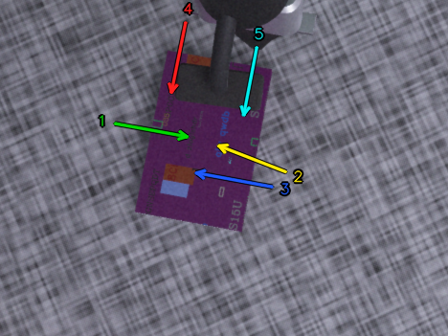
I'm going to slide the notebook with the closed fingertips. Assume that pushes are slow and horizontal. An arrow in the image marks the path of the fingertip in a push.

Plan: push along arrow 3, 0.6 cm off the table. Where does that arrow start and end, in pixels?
From (272, 186) to (196, 172)

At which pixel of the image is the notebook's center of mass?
(204, 141)

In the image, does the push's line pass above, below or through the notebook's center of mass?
Below it

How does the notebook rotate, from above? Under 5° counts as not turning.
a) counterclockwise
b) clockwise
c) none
b
